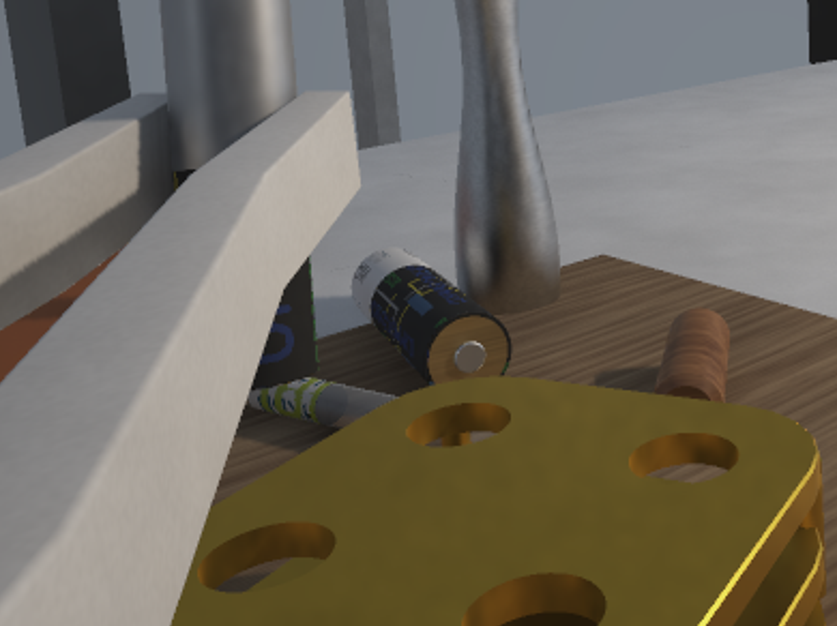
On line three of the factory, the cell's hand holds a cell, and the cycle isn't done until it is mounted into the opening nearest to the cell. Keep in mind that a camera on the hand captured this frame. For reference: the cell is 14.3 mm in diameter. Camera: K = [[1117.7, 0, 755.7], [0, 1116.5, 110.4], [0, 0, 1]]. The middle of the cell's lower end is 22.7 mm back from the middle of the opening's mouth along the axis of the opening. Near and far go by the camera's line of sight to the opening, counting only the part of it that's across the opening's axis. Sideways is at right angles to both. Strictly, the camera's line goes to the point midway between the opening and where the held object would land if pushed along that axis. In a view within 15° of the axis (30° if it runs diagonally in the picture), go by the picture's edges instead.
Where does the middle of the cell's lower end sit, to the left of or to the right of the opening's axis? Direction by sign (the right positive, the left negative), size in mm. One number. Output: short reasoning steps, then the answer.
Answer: Bottom at (255, 380), opening at (268, 555)
Gap along the axis ≈ 22.7 mm
Pushed straight in, it lands at (276, 554)
Its miss has a component of 8.9 px to the right
Scale that way ≈ 9.04 px/mm
Offset = 8.9 / 9.04 = 1.0 mm
Answer: 1.0
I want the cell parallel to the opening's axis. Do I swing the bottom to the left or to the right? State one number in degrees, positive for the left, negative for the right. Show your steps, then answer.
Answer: Bottom at (255, 380)
30 mm back along its center line: (236, 133)
If it were straight, that would be at (225, 136)
The difference has a component of 11.4 px to the right
At about 9.32 px/mm, that's 11.4 / 9.32 = 1.2 mm
Its rear end leans asin(1.2 / 30) = 2° that way, so its bottom points to the left
Answer: -2
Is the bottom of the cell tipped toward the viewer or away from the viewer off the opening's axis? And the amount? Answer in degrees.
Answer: Toward, 10 degrees
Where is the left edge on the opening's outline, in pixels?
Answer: (197, 573)
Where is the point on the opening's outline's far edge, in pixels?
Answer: (264, 526)
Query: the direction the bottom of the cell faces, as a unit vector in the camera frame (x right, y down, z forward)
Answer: [0.08, 1.00, -0.02]
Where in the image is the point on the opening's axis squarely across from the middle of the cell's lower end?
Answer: (246, 381)
